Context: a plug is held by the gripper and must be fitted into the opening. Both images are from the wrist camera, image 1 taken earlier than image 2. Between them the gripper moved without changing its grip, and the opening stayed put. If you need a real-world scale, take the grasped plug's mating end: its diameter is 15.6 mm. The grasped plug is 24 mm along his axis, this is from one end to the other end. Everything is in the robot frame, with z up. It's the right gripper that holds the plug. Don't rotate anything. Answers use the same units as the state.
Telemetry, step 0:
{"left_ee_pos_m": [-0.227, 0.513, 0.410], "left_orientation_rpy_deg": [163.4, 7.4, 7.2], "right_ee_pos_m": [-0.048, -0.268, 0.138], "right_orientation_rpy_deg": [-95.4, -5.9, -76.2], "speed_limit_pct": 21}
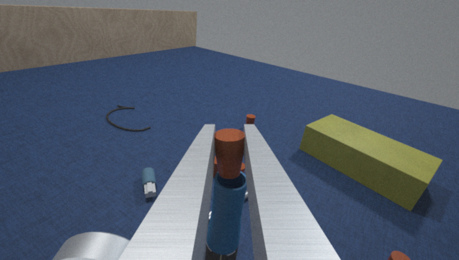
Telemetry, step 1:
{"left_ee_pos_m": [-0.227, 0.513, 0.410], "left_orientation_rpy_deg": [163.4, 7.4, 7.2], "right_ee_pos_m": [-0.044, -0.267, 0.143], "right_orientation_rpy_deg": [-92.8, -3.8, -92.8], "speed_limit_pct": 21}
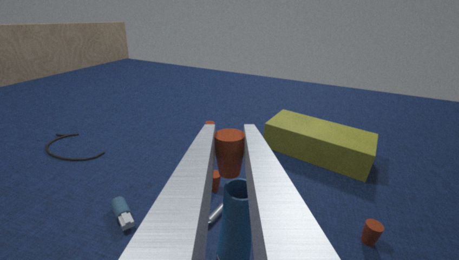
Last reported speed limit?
21%

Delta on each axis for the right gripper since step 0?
[0.004, 0.001, 0.005]

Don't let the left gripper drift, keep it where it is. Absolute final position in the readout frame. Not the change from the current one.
[-0.227, 0.513, 0.410]
